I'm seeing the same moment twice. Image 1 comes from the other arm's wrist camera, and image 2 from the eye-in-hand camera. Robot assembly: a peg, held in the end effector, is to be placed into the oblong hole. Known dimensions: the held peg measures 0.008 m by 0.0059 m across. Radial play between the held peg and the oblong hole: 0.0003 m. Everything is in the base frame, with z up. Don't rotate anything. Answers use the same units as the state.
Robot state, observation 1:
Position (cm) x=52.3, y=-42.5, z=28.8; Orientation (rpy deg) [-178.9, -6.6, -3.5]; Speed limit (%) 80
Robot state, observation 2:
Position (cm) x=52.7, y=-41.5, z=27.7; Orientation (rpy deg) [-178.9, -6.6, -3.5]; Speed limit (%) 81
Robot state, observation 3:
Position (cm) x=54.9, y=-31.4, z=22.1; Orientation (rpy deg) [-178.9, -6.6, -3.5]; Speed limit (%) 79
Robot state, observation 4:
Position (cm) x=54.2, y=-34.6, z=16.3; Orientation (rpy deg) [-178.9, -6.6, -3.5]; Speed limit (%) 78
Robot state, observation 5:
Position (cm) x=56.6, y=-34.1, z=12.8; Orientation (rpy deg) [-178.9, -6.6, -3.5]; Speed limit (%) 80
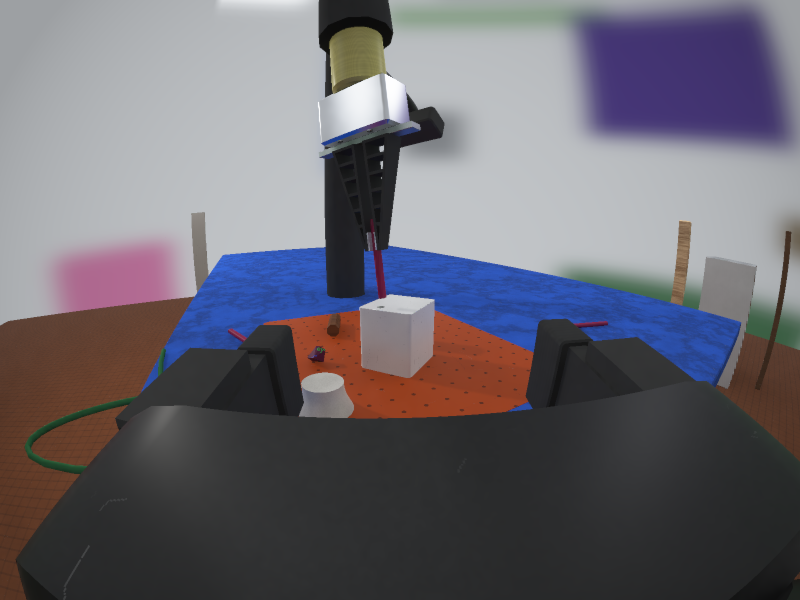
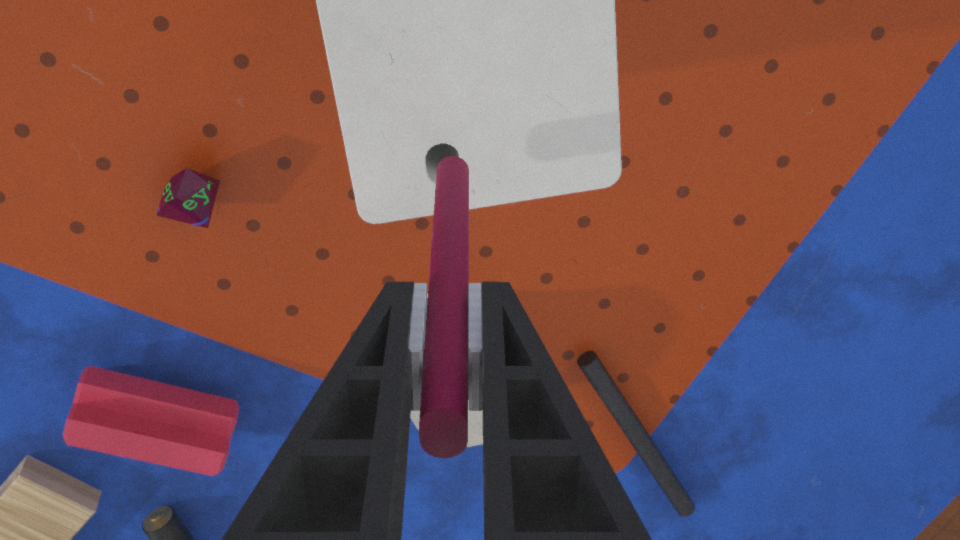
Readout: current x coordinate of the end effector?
56.6 cm
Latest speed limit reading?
80%
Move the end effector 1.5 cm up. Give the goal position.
x=56.6, y=-34.1, z=14.3
